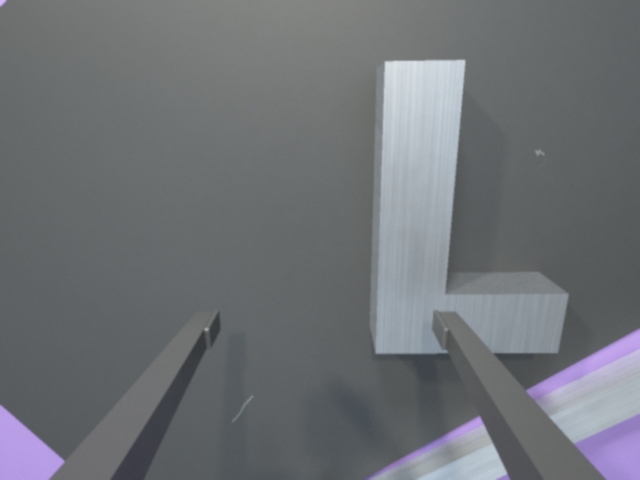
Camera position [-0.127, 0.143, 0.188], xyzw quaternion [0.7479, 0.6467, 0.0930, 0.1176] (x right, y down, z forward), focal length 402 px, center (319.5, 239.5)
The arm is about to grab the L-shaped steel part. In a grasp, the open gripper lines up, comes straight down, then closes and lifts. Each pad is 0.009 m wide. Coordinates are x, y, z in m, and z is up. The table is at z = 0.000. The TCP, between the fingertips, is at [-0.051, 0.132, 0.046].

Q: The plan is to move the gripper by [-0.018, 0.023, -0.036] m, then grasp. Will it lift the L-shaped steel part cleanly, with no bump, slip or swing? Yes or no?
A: Yes
